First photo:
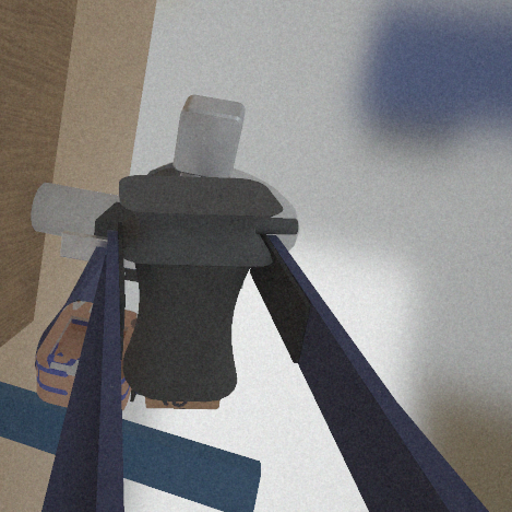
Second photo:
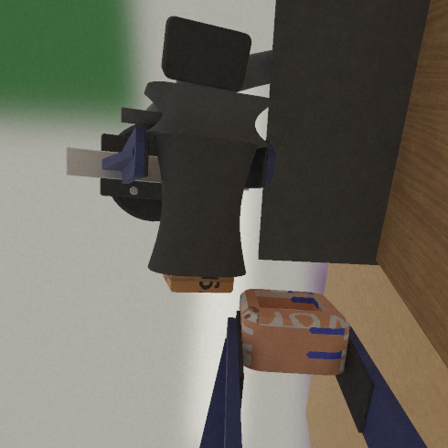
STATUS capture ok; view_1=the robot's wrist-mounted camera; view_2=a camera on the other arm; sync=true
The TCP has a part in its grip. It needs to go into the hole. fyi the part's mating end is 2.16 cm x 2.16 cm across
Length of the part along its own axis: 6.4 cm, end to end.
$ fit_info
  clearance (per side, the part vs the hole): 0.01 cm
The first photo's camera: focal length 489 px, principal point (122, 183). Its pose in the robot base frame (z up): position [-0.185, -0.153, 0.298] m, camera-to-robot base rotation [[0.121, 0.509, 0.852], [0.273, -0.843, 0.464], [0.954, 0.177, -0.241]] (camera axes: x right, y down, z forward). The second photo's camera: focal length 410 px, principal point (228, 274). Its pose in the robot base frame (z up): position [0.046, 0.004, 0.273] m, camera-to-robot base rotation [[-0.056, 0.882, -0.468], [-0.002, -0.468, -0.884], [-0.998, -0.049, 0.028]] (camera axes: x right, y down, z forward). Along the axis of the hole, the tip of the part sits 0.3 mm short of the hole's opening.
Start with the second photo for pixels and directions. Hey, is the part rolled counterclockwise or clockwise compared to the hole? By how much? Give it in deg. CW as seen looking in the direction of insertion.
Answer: Counterclockwise, 15.1°
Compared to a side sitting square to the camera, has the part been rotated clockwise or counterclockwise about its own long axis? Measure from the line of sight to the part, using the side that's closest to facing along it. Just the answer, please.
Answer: Counterclockwise
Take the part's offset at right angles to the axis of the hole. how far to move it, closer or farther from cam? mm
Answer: closer, 9.7 mm
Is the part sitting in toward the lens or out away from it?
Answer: out
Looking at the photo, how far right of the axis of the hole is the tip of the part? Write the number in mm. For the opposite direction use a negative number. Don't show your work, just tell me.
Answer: -32.9
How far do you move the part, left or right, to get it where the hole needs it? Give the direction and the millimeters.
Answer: 32.9 mm right
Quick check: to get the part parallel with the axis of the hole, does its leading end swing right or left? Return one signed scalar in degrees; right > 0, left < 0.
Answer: 0.8
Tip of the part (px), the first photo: (177, 383)
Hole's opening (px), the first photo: (90, 339)
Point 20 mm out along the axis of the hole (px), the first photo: (92, 291)
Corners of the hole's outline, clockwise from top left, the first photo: (71, 315), (128, 327), (112, 367), (49, 353)
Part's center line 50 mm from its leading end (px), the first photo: (192, 241)
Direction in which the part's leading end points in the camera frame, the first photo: [-0.04, 0.93, 0.36]
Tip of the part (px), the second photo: (196, 285)
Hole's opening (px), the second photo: (289, 300)
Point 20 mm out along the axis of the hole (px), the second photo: (294, 241)
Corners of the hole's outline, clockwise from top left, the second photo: (254, 290), (314, 294), (329, 311), (259, 307)
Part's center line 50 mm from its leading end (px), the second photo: (205, 143)
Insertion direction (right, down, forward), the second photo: [-0.07, 0.98, 0.20]
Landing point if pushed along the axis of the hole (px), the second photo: (195, 286)
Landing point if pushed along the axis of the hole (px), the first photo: (177, 383)
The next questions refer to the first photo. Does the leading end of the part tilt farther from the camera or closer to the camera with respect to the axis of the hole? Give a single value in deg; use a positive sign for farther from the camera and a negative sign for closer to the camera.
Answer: 0.3
